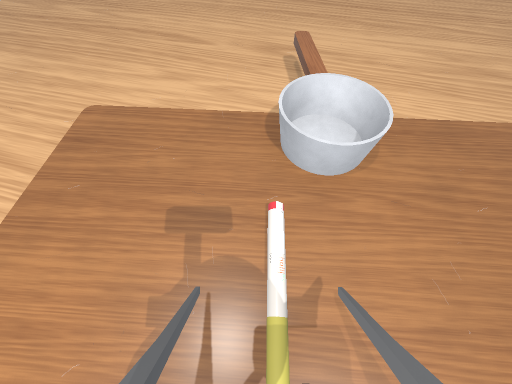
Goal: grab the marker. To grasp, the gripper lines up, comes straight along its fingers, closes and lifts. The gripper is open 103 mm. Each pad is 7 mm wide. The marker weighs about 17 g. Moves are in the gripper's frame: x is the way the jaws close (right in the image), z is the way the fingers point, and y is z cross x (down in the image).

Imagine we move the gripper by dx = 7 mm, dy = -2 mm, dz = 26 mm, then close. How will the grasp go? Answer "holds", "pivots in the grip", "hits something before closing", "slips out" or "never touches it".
holds
